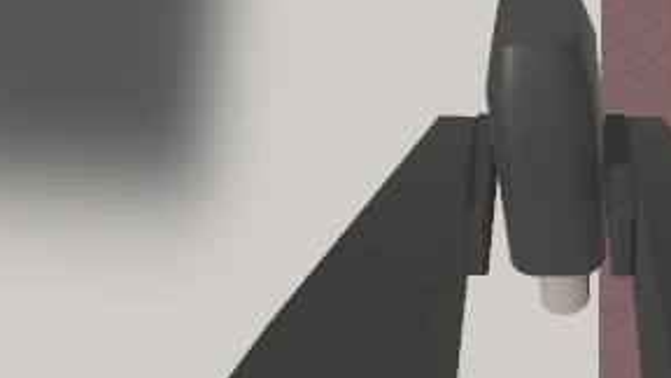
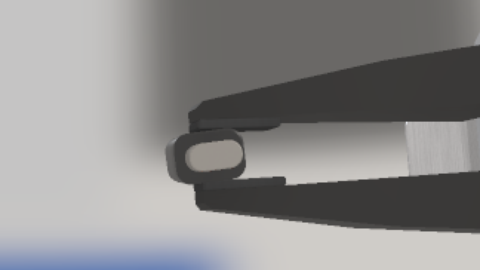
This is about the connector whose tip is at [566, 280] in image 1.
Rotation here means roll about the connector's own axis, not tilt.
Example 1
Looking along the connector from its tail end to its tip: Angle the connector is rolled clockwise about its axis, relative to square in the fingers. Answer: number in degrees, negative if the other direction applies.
3
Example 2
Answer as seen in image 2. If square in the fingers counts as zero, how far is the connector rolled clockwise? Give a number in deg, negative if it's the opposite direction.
-3
